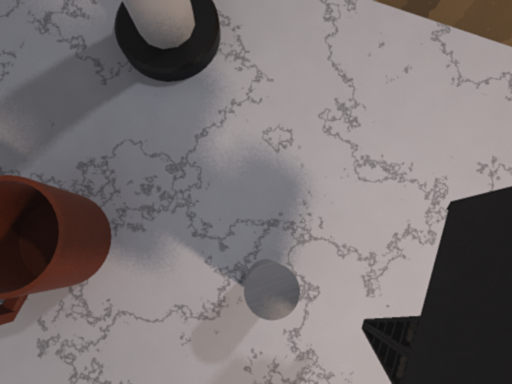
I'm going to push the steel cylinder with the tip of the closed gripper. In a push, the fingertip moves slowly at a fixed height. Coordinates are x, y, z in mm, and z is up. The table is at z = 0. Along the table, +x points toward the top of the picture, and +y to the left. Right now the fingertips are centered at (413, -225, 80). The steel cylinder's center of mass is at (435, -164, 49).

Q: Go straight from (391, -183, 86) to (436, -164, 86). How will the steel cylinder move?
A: It starts to tip over.
